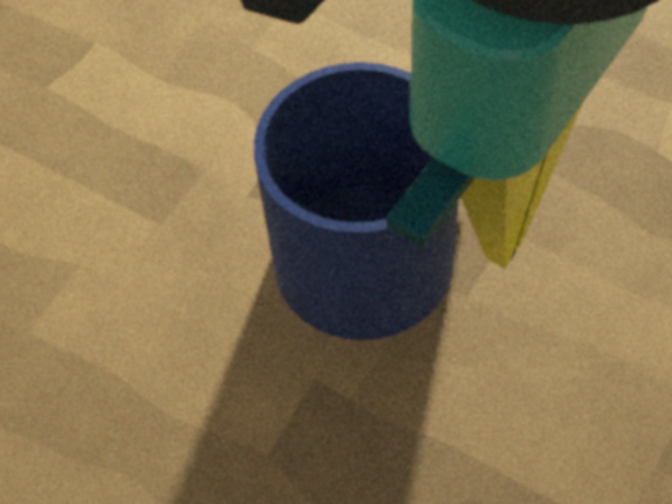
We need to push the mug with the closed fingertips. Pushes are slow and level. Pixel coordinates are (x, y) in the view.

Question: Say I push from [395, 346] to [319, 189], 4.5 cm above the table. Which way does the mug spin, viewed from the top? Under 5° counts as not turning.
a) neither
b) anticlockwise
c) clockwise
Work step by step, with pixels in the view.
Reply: In the view, it goes mostly up.
The center of mass is at [372, 203]. Projected to the push's height, it's at [372, 186].
The push's line passes left of the center of mass.
Pushing up, left of the center of mass, turns it clockwise.
Answer: c
